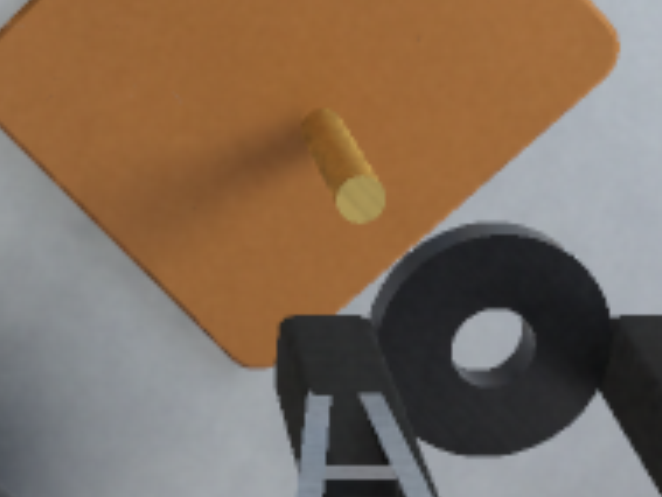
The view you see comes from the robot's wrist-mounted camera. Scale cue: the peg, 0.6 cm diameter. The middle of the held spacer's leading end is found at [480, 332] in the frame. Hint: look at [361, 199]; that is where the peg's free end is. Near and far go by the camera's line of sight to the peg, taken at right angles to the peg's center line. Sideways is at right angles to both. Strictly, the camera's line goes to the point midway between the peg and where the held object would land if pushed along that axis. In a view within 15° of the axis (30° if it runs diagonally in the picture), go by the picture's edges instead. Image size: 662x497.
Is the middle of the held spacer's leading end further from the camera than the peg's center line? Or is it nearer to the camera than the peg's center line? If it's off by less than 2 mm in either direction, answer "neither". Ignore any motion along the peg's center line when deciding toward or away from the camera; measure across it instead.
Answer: nearer
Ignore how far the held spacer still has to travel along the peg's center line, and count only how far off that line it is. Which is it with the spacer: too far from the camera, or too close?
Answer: Too close to the camera, 4 mm.
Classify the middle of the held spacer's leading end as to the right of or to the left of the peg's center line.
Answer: right
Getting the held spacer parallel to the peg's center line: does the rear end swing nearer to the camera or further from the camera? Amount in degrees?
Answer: 2° nearer
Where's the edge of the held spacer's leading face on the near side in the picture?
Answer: [426, 238]
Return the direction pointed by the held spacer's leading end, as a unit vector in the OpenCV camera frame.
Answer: [0.00, -0.35, 0.94]
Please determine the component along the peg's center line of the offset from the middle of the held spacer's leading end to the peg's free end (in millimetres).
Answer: 69
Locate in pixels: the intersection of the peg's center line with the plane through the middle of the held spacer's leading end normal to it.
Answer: [468, 392]
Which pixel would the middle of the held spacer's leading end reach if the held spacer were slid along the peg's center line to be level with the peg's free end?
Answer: [369, 155]
